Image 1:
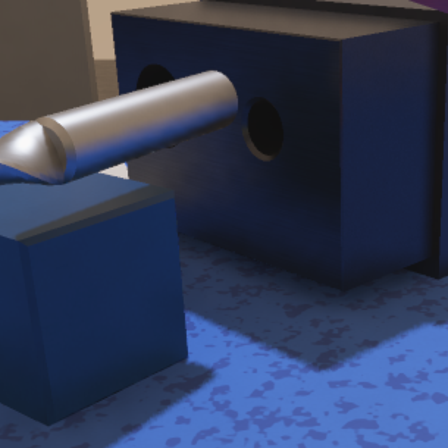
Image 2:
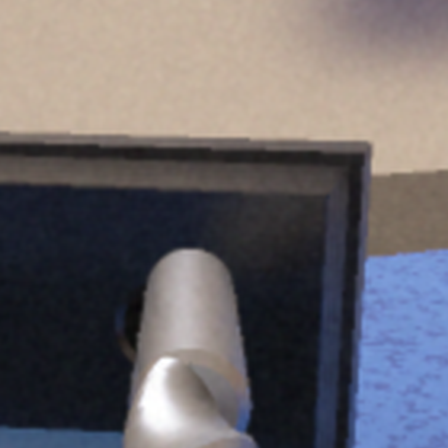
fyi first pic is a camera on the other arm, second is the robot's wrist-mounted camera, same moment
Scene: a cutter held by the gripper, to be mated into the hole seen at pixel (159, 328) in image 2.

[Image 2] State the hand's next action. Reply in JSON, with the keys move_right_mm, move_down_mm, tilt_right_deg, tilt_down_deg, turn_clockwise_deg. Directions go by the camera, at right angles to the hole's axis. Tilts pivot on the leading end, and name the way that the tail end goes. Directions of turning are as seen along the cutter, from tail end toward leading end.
{"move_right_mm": -10.4, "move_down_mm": 12.1, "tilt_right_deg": -13, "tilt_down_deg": 0, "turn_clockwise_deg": 0}
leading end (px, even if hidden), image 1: [218, 98]
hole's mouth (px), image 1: [261, 129]
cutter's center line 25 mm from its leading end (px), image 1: [144, 122]
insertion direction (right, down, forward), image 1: [0.73, -0.32, 0.61]
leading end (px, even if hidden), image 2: [190, 290]
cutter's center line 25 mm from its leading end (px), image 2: [190, 337]
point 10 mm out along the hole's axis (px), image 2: [143, 344]
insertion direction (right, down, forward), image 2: [0.23, -0.35, 0.91]
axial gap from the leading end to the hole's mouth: 22 mm
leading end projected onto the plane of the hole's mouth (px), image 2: [220, 260]
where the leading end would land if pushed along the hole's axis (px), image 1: [288, 84]
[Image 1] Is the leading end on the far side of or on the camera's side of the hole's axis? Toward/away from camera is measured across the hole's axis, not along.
camera's side
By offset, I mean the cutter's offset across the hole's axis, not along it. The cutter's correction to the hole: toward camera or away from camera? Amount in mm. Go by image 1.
Away from camera, 13 mm.
